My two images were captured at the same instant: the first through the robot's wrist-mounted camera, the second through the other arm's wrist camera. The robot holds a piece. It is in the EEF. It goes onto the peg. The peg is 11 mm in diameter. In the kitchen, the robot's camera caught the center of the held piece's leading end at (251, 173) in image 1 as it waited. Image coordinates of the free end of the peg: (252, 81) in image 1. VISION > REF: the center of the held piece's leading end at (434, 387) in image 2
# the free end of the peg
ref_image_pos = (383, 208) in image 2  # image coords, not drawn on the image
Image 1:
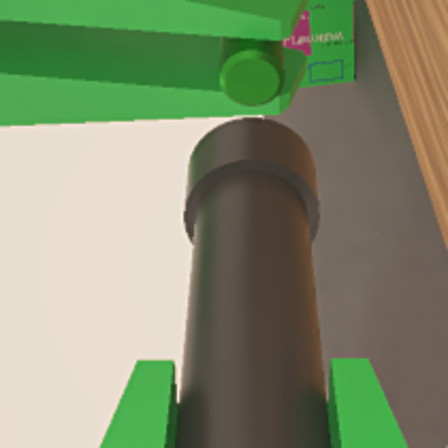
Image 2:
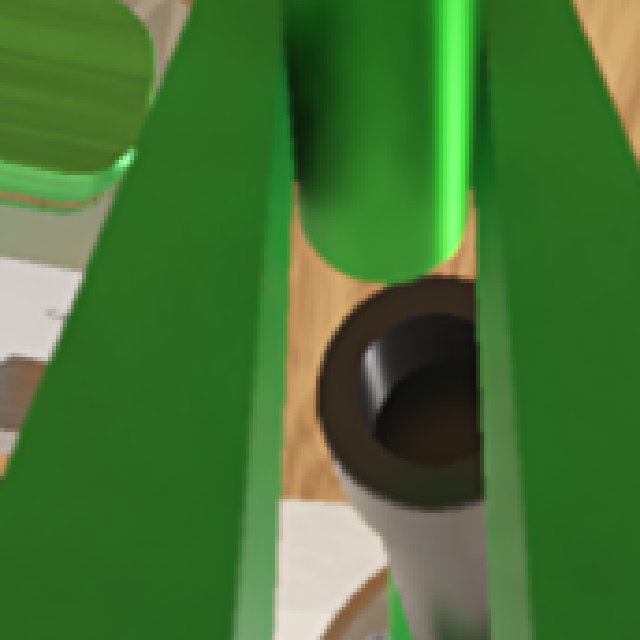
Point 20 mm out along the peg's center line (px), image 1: (252, 151)

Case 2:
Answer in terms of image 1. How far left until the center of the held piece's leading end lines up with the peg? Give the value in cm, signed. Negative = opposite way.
-0.02
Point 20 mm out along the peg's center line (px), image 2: (383, 329)
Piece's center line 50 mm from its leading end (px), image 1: (252, 408)
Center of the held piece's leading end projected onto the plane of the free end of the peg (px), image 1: (250, 61)

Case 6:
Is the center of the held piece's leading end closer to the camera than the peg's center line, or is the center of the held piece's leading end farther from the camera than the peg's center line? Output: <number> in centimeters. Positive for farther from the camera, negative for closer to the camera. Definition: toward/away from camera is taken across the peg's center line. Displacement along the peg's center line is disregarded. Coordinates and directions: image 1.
-0.39

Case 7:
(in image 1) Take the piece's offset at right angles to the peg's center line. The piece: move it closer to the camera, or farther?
Farther

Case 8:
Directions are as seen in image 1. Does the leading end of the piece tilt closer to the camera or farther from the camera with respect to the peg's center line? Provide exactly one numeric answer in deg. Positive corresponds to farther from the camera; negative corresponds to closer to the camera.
6

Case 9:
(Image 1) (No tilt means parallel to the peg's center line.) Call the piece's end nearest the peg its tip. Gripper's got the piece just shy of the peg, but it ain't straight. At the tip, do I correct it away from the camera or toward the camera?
Toward

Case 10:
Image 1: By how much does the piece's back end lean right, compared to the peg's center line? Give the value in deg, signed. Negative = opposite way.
0
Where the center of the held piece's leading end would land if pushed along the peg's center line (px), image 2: (444, 211)
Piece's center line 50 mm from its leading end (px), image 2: (480, 574)
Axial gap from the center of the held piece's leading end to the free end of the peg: 3.09 cm
